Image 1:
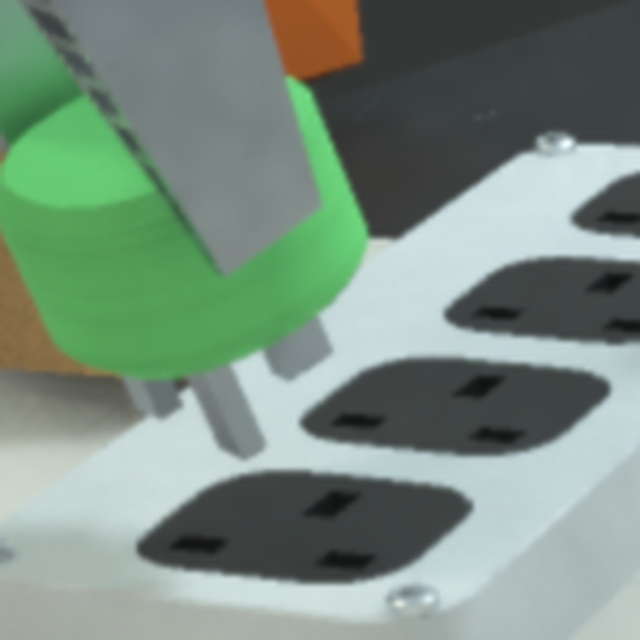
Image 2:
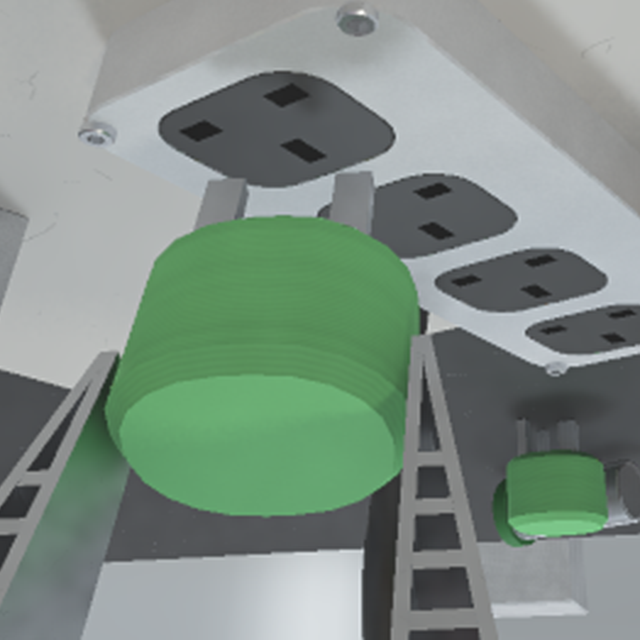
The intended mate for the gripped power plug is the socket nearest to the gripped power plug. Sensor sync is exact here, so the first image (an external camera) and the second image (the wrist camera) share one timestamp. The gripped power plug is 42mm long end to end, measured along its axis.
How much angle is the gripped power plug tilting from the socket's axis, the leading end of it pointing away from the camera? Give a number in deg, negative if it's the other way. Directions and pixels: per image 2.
16
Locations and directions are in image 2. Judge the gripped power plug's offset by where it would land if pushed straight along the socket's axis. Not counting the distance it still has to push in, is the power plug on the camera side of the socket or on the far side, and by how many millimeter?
On the camera side, 2.6 mm.
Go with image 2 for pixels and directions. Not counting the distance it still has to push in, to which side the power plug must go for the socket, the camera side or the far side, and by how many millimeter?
To the far side, 2.6 mm.
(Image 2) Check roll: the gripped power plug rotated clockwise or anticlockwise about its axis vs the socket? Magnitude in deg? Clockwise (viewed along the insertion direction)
clockwise, 31°
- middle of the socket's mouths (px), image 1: (305, 525)
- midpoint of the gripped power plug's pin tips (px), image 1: (260, 394)
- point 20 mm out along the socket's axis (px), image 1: (289, 390)
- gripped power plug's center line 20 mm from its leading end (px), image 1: (205, 271)
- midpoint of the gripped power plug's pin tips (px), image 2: (301, 218)
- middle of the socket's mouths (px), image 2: (277, 135)
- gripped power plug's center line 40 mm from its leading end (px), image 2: (262, 437)
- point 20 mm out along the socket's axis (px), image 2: (263, 233)
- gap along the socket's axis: 17.9 mm
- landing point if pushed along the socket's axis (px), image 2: (311, 131)
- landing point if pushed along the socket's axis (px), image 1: (274, 513)
